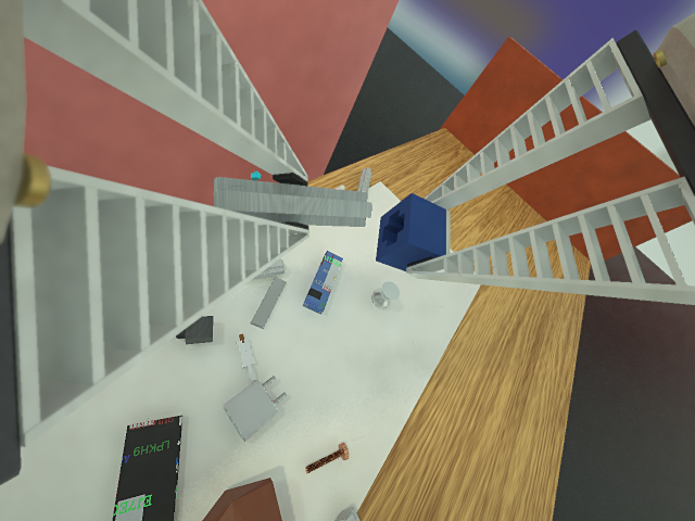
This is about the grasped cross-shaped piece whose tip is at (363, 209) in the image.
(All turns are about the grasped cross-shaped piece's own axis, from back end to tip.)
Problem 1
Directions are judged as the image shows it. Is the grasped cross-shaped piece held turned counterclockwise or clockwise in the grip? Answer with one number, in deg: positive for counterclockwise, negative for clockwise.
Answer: -11
